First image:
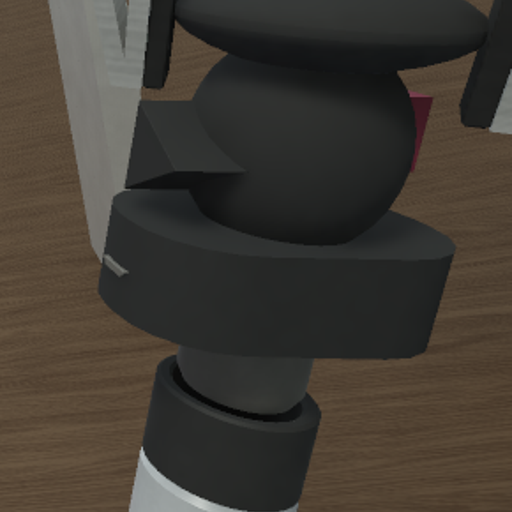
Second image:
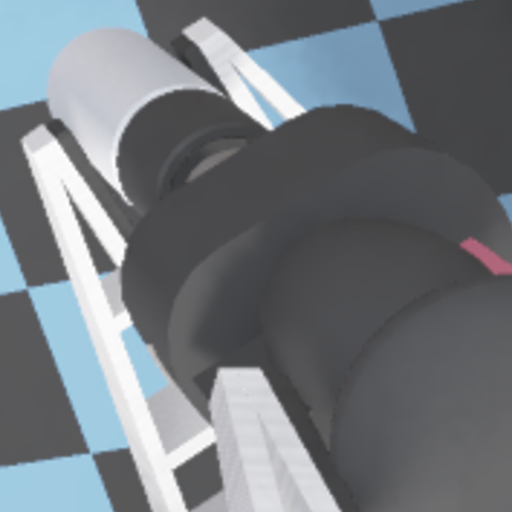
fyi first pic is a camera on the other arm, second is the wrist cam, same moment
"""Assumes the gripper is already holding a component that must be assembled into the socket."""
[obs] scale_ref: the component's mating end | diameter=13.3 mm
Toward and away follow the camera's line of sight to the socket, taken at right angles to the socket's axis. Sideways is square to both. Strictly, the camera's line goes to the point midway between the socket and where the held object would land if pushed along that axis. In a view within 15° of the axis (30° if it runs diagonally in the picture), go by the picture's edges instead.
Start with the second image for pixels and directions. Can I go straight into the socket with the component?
Yes. It's lined up and straight, so slide it straight in.
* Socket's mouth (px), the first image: [236, 386]
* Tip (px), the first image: [236, 386]
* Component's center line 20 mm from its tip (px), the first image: [269, 235]
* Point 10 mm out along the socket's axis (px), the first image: [252, 313]
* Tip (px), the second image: [234, 201]
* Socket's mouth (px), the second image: [233, 200]
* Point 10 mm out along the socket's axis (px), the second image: [279, 241]
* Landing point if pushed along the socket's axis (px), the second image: [233, 201]
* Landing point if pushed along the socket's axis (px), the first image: [235, 387]
